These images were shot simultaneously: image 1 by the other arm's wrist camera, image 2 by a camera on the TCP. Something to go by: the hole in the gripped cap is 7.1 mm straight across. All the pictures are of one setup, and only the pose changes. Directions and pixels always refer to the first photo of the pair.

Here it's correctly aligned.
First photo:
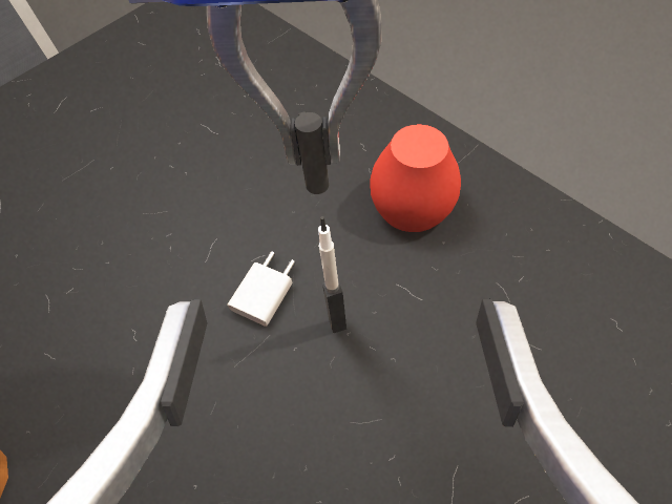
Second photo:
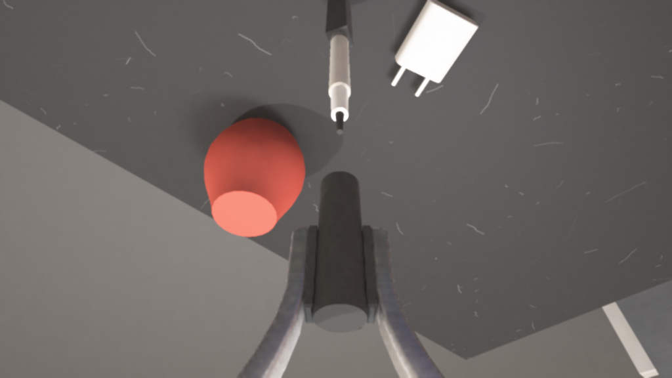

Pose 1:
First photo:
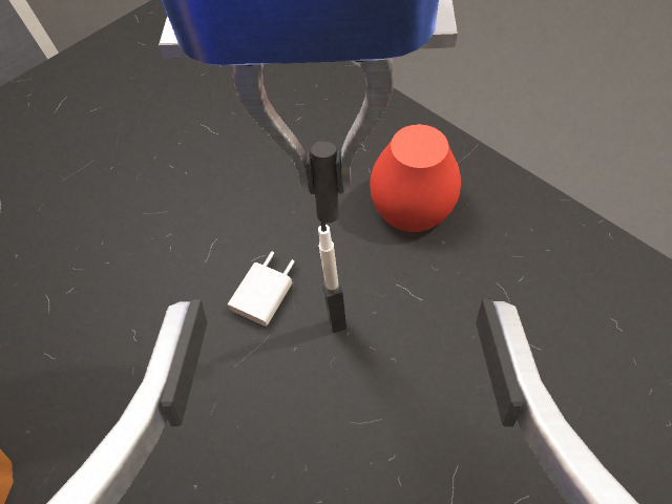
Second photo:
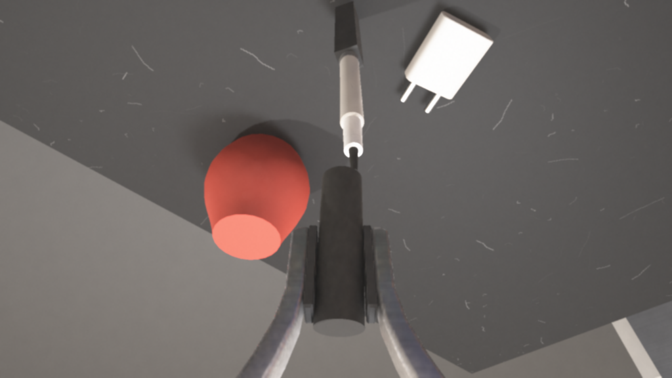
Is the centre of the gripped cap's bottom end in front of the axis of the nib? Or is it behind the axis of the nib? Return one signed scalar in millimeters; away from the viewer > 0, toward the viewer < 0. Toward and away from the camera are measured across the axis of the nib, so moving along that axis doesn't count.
-6
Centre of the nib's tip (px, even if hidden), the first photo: (322, 217)
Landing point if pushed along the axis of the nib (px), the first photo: (329, 226)

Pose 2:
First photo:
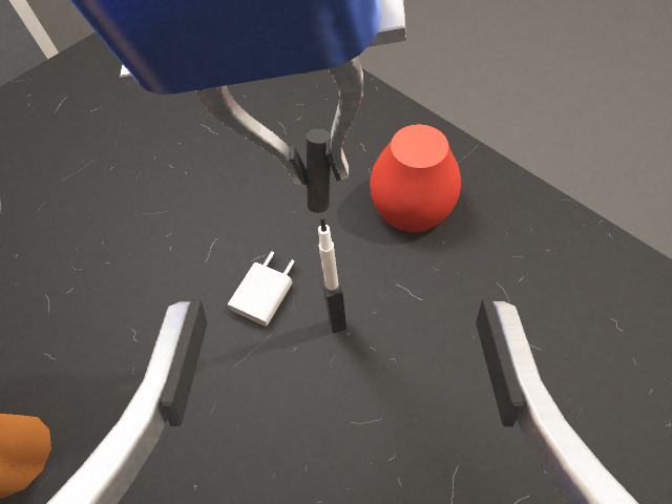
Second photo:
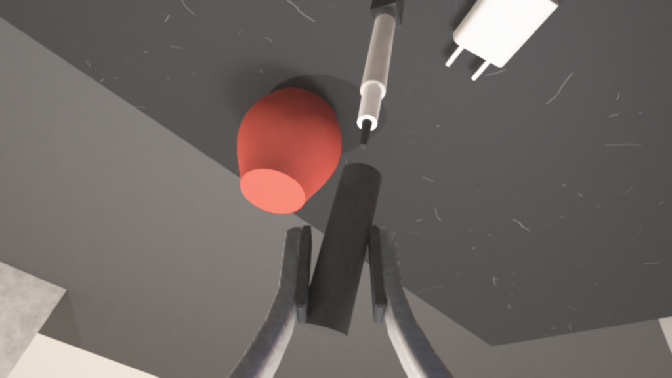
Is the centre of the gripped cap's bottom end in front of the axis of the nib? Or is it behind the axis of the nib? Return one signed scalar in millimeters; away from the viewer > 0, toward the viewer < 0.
0
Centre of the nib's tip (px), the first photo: (322, 217)
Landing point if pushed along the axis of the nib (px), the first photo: (319, 218)

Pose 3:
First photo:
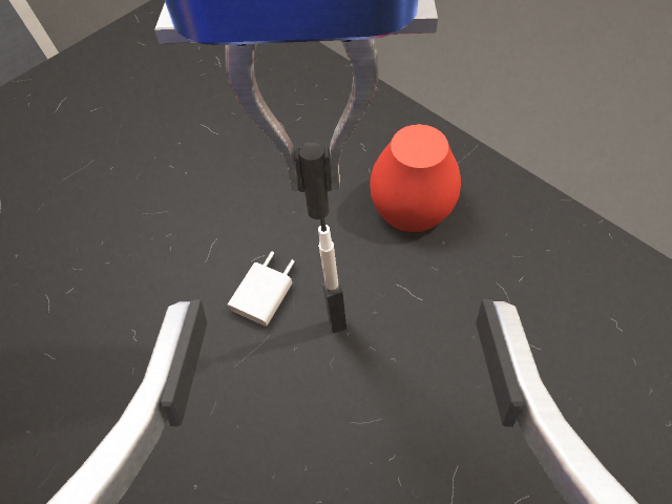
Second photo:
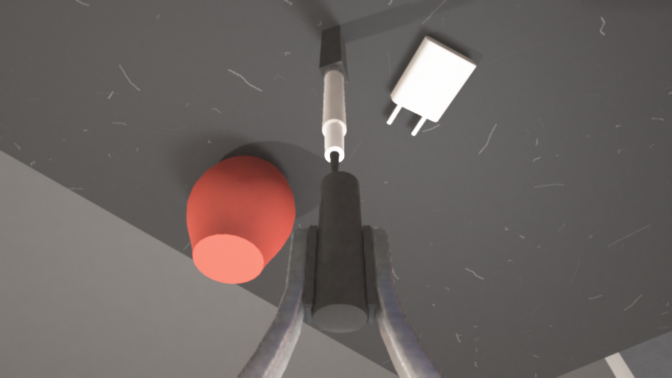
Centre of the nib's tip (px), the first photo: (322, 217)
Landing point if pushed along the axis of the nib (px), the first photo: (319, 217)

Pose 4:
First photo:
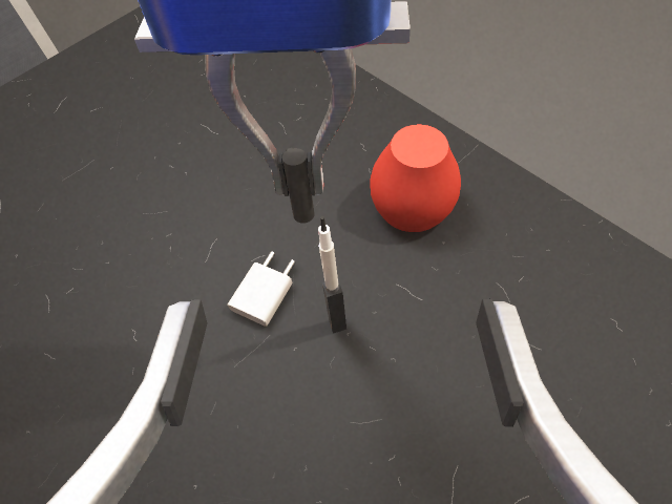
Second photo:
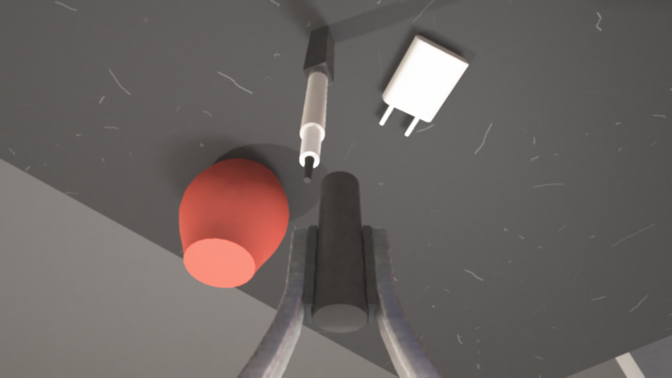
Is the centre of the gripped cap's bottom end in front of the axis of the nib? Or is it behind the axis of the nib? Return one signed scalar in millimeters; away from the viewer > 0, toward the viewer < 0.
2
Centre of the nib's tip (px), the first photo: (322, 217)
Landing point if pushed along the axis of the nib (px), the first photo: (304, 217)
